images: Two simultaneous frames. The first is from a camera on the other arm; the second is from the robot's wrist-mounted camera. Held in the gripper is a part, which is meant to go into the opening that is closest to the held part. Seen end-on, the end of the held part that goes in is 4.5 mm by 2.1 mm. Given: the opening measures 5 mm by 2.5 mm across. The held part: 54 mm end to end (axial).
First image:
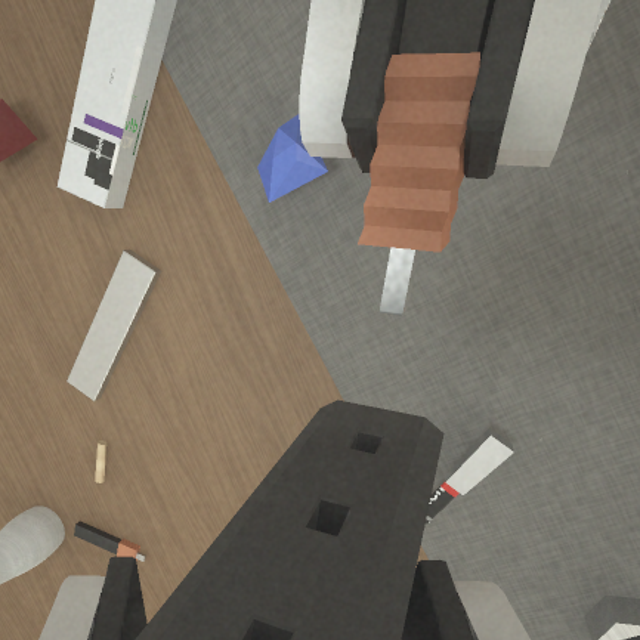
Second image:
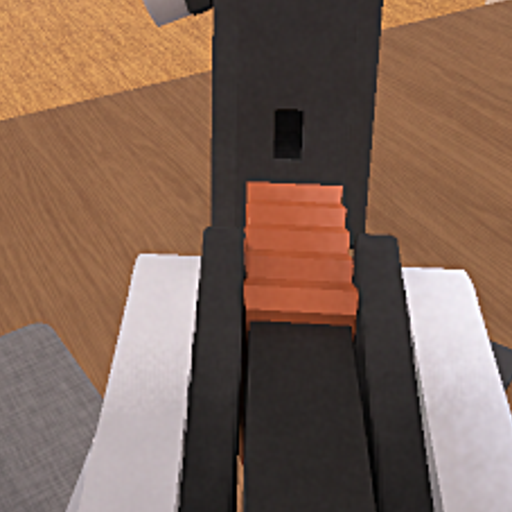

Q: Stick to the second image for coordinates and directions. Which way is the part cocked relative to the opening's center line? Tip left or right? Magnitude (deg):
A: 0°
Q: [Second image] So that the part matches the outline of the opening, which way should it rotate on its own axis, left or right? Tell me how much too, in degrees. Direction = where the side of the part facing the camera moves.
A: 0°
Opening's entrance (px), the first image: x=366, y=441
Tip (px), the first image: x=394, y=310
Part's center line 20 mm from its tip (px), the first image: x=442, y=59
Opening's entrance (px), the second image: x=288, y=135
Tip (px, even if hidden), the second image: x=289, y=214
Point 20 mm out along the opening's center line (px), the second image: x=293, y=260
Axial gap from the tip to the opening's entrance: 13.7 mm
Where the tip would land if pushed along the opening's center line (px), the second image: x=286, y=136
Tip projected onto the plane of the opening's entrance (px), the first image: x=368, y=441
